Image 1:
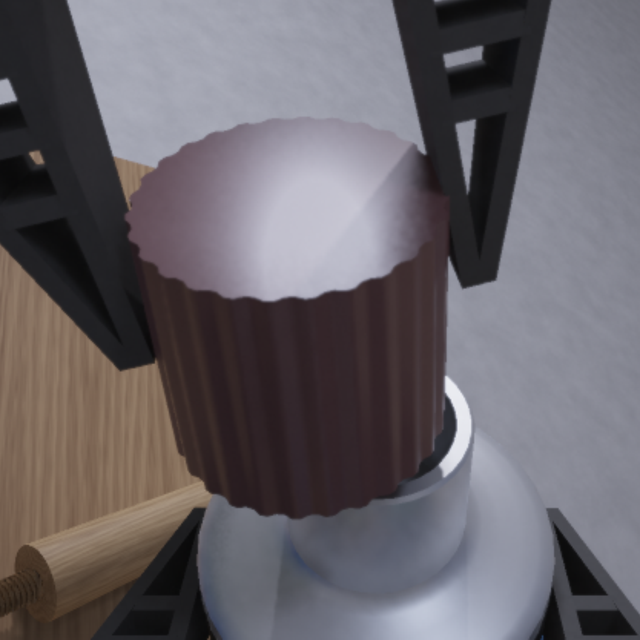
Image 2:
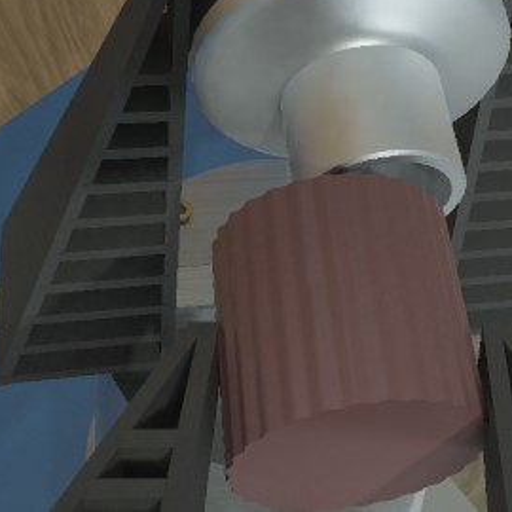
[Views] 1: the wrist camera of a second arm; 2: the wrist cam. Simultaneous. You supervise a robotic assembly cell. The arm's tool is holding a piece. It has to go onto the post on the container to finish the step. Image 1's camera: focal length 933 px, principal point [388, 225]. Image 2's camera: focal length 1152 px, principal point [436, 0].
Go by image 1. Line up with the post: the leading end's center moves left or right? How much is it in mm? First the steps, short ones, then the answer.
Leading end at [310, 405], post at [377, 420]
Gap along the axis ≈ 3.7 mm
Pushed straight on, it lands at [311, 430]
Its miss has a component of 65.5 px left
Scale that way ≈ 9.74 px/mm
Offset = 65.5 / 9.74 = 6.7 mm
Answer: 6.7 mm right
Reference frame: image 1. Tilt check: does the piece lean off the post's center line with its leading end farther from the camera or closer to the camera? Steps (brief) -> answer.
Leading end at [310, 405]
20 mm back along its center line: [294, 246]
If it were straight, that would be at [301, 250]
The difference has a component of 4.6 px farther from the camera
At about 7.28 px/mm, that's 4.6 / 7.28 = 0.6 mm
Its tail end leans asin(0.6 / 20) = 2° that way, so its leading end points closer to the camera
Answer: Closer
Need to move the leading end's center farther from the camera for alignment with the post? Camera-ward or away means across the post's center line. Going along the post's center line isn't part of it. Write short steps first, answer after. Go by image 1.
Image 1: leading end at [310, 405], post at [377, 420]
Image 2: leading end at [330, 240], post at [383, 201]
Let g be the gap along the axis, d the offset away from image 1's camera, and s the offset to the right in image 1
s ≈ -6.7 mm
In image 1 it looks 1.4 mm out along the axis: 0.65 g + 0.76 d + 0.04 s = 1.4
In image 2 it looks 2.9 mm out along the axis: 0.87 g - 0.49 d + 0.12 s = 2.9
Solving: g = 3.7 mm, d = -1.0 mm
Answer: Yes
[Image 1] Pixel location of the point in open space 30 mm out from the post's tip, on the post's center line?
[378, 182]
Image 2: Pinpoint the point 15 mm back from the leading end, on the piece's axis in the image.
[347, 362]
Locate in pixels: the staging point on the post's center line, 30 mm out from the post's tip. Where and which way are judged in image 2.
[435, 456]
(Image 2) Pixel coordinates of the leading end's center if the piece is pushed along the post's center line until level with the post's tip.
[325, 211]
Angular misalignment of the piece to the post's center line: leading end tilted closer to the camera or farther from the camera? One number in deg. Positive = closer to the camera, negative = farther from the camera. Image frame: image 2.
-2
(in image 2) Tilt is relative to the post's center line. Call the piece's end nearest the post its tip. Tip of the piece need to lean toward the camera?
Yes
